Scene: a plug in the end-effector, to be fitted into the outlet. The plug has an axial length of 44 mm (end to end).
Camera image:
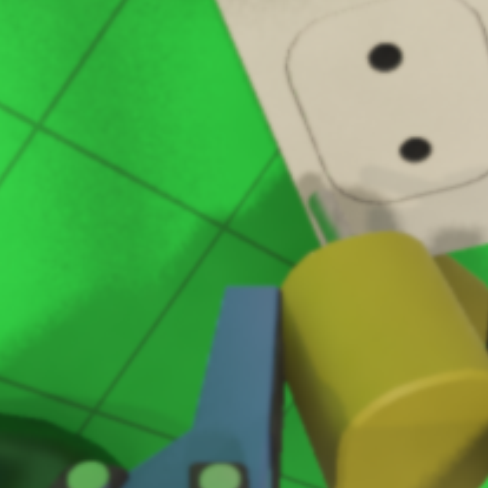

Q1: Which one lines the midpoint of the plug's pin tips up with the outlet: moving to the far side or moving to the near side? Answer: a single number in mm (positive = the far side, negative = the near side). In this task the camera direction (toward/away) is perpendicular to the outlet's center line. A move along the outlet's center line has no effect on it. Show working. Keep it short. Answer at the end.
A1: Leading end at x=318, y=240, outlet at x=400, y=105
Gap along the axis ≈ 10.2 mm
Pushed straight in, it lands at x=317, y=200
Its miss has a component of 88.6 px to the far side
Scale that way ≈ 4.74 px/mm
Offset = 88.6 / 4.74 = 18.7 mm
=> -18.7
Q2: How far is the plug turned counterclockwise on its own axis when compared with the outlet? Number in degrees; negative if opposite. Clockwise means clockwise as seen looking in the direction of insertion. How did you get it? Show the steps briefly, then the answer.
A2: Across its leading end, its midline runs from x=306, y=243 to x=330, y=237
Matched to the outlet, that would run from x=307, y=245 to x=330, y=234
So it's rolled about 18° clockwise
=> -18
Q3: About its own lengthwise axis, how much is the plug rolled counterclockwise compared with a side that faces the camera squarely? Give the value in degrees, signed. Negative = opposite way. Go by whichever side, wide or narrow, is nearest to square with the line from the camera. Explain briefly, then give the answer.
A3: Across its leading end, its midline runs from x=306, y=243 to x=330, y=237
Square to the camera, that would run from x=307, y=245 to x=330, y=234
So it's rolled about 19° clockwise
=> -19
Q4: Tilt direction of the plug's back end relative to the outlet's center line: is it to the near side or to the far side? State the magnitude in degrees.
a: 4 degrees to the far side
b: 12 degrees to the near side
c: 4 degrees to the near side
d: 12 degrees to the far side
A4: a
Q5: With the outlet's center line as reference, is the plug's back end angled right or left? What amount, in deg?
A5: 18 degrees right
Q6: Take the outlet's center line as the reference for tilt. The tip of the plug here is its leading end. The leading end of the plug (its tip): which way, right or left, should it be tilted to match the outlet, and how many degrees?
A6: Right, 18°
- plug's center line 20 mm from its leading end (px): x=361, y=328
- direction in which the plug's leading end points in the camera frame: [-0.30, -0.63, 0.71]
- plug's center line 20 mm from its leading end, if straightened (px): x=320, y=330
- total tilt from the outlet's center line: 18 degrees
